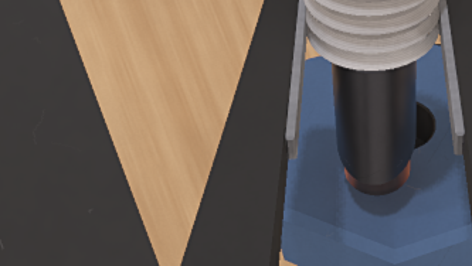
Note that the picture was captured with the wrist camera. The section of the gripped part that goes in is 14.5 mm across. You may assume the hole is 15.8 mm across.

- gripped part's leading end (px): (377, 170)
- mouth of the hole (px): (400, 123)
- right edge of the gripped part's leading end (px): (408, 169)
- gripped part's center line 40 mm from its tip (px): (373, 30)
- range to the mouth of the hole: 20.2 cm
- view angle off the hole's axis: 44 degrees
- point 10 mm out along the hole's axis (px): (400, 92)
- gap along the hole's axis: 0.2 mm
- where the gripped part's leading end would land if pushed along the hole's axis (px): (377, 170)
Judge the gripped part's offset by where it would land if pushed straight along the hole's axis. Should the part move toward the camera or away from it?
away
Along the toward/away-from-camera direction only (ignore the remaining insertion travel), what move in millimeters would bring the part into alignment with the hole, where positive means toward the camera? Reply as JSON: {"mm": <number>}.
{"mm": -13.8}
